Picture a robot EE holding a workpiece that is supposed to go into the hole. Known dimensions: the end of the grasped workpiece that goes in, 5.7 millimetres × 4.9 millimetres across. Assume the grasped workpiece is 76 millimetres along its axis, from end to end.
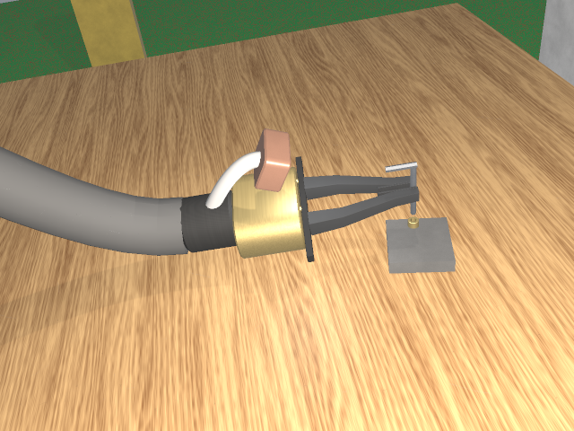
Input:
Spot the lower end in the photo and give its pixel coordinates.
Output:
[413, 212]
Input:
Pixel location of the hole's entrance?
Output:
[413, 219]
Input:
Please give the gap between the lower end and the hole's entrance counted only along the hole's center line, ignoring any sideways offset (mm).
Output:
8.5
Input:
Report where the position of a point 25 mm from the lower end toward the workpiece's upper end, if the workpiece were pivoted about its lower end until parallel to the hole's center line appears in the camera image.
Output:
[413, 192]
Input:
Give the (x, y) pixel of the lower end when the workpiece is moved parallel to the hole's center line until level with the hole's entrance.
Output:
[413, 219]
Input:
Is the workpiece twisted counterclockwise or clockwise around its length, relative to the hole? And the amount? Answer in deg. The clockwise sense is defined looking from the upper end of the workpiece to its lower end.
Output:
Can't tell exactly from this view: somewhere between 53° clockwise and 15° counterclockwise. A closer look or another angle would help.
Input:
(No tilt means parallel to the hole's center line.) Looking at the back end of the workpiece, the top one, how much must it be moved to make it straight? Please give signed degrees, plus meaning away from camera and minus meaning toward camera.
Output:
+17°
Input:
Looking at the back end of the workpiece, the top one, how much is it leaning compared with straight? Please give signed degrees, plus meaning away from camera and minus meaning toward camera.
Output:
-17°
